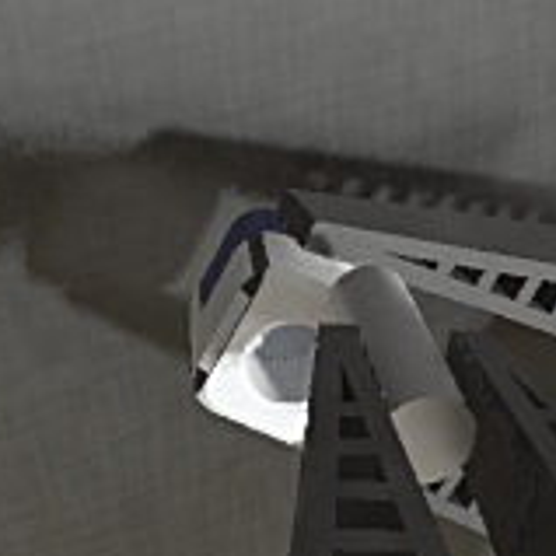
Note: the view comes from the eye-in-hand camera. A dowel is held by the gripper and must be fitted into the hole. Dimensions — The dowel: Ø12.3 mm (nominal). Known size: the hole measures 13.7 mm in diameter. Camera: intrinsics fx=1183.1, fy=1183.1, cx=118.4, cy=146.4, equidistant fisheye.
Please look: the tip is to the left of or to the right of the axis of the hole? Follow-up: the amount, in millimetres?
Right, 13.5 mm

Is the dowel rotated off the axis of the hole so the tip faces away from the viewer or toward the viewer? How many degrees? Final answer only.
Toward, 2°

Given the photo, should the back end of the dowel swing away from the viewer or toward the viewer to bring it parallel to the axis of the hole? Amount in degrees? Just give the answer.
Toward, 2°

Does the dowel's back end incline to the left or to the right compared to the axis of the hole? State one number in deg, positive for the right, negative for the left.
1

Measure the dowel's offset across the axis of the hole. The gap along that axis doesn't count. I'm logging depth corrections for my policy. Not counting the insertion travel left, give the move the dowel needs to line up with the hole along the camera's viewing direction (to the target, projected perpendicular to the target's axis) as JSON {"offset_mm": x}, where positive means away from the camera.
{"offset_mm": 6.7}

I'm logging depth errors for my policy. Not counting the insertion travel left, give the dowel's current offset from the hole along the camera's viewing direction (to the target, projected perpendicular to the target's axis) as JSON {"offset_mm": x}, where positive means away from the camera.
{"offset_mm": -6.7}

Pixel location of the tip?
(367, 303)

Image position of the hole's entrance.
(291, 368)

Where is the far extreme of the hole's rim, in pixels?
(303, 405)

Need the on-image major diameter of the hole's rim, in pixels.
92 px

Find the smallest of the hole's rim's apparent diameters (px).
80 px

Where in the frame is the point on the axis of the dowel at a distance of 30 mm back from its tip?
(412, 406)

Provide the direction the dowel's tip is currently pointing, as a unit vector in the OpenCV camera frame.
[0.00, -0.31, 0.95]

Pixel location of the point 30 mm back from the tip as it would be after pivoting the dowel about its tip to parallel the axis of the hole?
(405, 400)

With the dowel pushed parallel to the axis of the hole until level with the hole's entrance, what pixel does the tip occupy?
(366, 302)
